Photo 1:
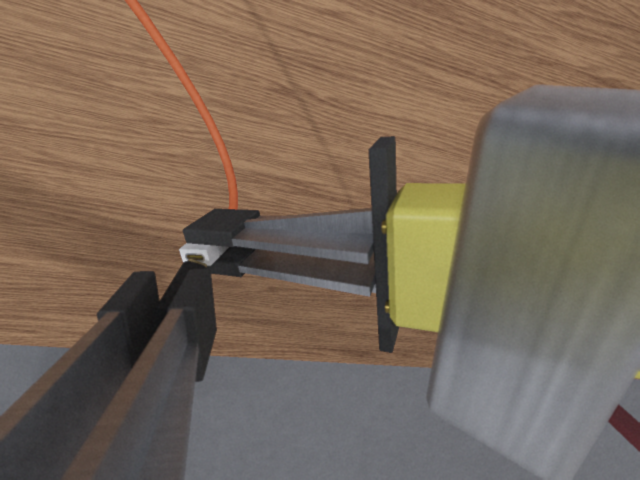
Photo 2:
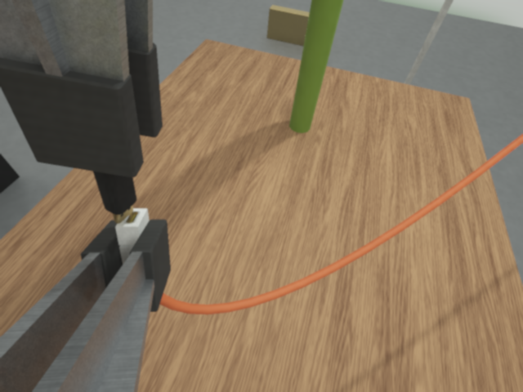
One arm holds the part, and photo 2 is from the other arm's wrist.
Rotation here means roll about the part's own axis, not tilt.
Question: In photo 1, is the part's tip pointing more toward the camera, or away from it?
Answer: Away

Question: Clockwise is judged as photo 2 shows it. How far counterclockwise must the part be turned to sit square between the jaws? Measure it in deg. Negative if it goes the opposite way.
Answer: 21

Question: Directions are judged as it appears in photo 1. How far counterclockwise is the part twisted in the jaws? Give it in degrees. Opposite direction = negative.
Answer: -21
